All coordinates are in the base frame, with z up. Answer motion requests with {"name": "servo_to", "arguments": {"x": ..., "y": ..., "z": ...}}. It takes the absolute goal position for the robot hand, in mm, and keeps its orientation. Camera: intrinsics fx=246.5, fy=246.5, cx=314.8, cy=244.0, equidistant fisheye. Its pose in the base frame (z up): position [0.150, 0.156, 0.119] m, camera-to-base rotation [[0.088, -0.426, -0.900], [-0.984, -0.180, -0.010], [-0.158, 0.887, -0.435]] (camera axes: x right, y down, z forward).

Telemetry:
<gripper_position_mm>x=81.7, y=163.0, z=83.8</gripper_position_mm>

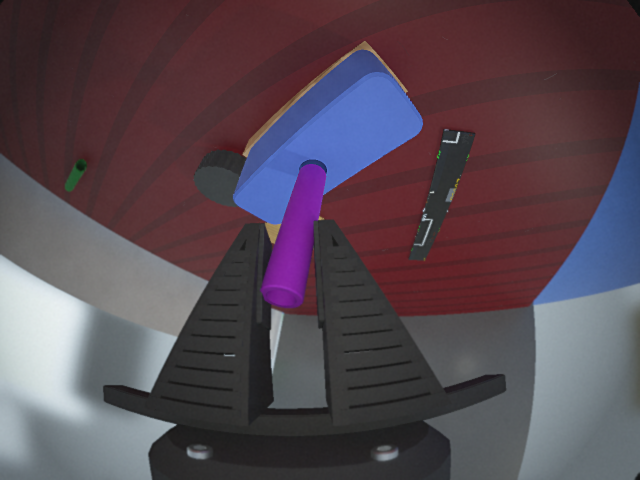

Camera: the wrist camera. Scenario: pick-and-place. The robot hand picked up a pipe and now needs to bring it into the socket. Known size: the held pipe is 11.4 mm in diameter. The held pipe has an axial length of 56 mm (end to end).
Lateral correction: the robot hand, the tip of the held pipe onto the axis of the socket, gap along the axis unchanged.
{"name": "servo_to", "arguments": {"x": 81.8, "y": 162.9, "z": 83.8}}
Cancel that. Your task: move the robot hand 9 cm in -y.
{"name": "servo_to", "arguments": {"x": 81.7, "y": 73.0, "z": 83.8}}
